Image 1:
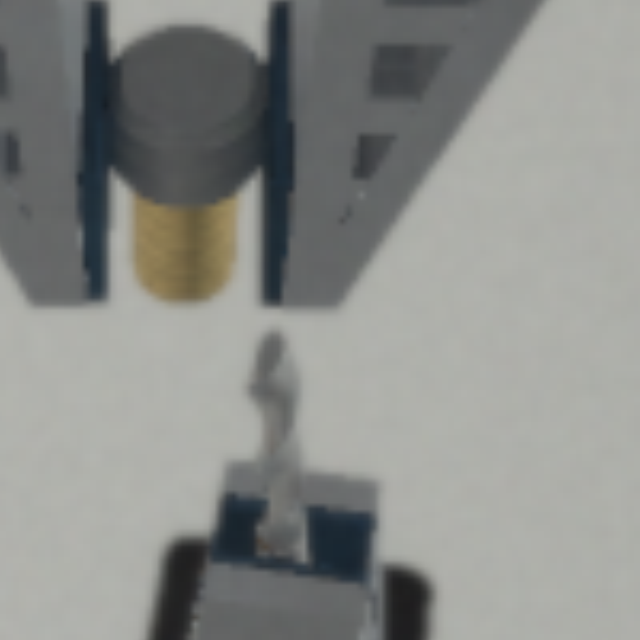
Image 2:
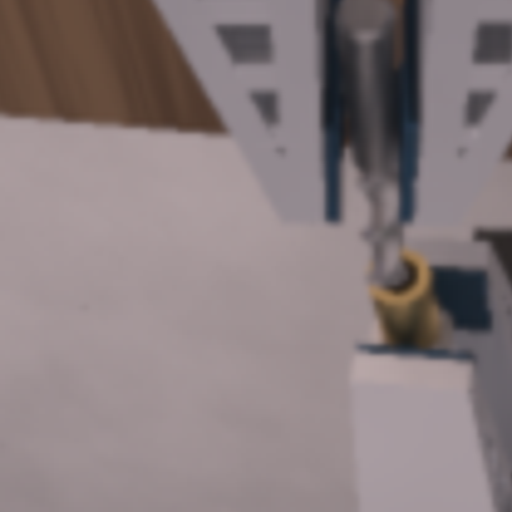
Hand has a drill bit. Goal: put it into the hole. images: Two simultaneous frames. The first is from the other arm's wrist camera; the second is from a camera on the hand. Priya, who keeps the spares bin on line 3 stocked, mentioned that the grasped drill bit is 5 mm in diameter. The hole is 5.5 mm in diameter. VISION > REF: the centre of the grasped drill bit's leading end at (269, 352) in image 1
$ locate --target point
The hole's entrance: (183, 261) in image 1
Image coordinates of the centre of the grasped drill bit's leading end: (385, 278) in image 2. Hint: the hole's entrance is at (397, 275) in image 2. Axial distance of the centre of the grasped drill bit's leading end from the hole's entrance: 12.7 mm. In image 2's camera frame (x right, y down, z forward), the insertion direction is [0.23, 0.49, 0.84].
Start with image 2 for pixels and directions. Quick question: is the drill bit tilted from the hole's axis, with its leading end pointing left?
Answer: yes
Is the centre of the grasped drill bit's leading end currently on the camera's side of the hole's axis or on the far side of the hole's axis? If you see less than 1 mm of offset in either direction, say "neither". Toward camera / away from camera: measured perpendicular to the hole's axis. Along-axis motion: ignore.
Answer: camera's side
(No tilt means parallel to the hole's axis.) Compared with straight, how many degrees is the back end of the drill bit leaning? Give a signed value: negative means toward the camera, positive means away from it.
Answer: -7°
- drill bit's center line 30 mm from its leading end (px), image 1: (281, 528)
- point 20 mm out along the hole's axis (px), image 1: (181, 378)
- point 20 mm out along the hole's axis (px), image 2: (377, 192)
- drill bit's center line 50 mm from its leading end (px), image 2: (367, 50)
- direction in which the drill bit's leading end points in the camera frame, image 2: [0.14, 0.40, 0.91]
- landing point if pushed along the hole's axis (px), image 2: (398, 327)
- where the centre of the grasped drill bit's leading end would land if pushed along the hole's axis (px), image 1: (277, 274)
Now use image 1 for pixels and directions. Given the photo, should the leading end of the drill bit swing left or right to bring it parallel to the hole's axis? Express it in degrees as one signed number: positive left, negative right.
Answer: -5
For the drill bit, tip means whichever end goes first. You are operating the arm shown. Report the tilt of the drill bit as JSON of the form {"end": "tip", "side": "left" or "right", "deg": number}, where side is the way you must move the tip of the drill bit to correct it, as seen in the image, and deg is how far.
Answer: {"end": "tip", "side": "right", "deg": 5}
